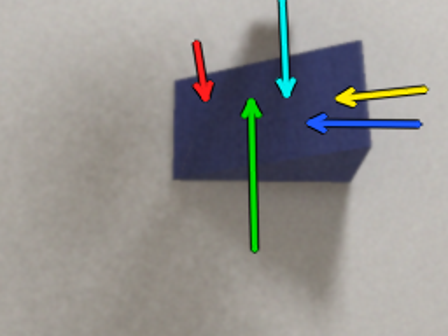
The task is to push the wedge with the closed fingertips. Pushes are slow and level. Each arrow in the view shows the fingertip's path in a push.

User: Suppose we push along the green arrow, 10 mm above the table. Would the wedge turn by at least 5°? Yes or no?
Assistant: Yes
